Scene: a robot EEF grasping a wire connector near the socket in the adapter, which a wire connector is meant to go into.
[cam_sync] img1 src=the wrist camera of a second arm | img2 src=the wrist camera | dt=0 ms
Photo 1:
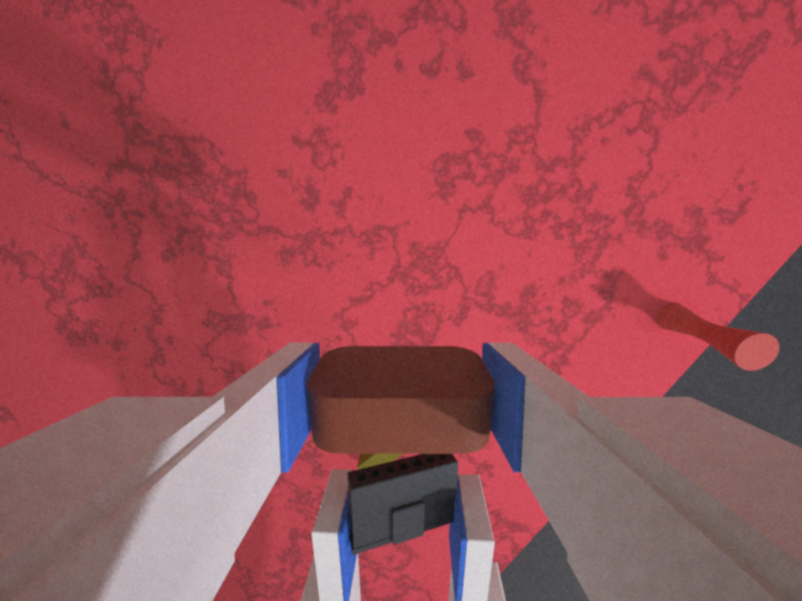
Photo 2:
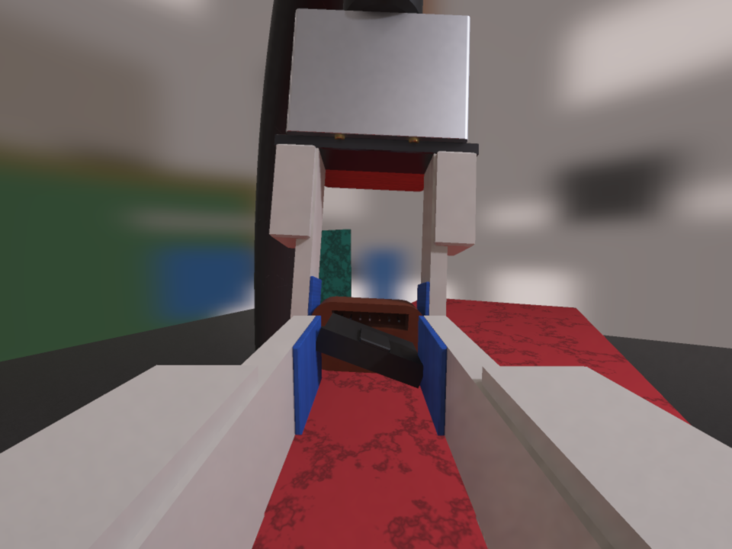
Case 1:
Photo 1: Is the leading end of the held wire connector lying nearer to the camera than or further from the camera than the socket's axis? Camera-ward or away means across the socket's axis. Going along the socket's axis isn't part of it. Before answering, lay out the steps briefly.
Photo 1: leading end at [403, 466], socket at [404, 434]
Photo 2: leading end at [369, 335], socket at [369, 320]
Let g be the gap along the axis, d the offset away from photo 1's camera, and s the offset to the right in photo 1
s ≈ 0.0 mm
In photo 1 it looks 8.7 mm out along the axis: 0.78 g - 0.63 d = 8.7
In photo 2 it looks 5.7 mm out along the axis: 0.23 g + 0.97 d + 0.05 s = 5.7
Solving: g = 13.3 mm, d = 2.7 mm
Answer: further
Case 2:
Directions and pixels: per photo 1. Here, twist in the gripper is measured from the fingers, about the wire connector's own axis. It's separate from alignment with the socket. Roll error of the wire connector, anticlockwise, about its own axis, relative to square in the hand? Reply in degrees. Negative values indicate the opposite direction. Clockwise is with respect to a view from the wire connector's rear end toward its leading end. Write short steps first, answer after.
Across its leading end, its midline runs from [348, 480] to [453, 453]
Square in the fingers, that would run from [349, 464] to [459, 468]
So it's rolled about 21° clockwise
Answer: -21
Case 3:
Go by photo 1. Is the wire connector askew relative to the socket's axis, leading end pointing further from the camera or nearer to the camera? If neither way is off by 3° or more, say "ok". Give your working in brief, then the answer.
Leading end at [403, 466]
20 mm back along its center line: [403, 518]
If it were straight, that would be at [403, 518]
The difference has a component of 0.2 px further from the camera
At about 3.02 px/mm, that's 0.2 / 3.02 = 0.1 mm
Its rear end leans asin(0.1 / 20) = 0° that way
Answer: ok
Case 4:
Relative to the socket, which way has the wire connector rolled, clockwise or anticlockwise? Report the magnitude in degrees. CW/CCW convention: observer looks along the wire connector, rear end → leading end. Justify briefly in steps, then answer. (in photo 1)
Across its leading end, its midline runs from [348, 480] to [453, 453]
Matched to the socket, that would run from [348, 466] to [458, 466]
So it's rolled about 18° clockwise
Answer: clockwise, 18°
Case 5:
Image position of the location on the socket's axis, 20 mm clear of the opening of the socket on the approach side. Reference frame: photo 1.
[403, 491]
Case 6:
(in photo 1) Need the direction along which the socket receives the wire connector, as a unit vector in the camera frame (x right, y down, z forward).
[0.00, -0.96, -0.27]
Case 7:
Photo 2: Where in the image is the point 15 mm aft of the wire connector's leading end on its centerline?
[369, 348]
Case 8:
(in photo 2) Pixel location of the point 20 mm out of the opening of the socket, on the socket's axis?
[370, 333]
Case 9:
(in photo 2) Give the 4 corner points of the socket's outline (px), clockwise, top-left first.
[331, 310], [408, 314], [407, 330], [331, 326]
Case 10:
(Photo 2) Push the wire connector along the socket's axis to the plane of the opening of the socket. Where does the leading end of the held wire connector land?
[369, 326]
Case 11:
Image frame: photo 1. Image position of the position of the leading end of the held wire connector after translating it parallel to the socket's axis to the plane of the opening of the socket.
[404, 427]
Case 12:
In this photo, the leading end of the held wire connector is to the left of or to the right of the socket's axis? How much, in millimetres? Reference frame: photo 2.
left, 0.1 mm
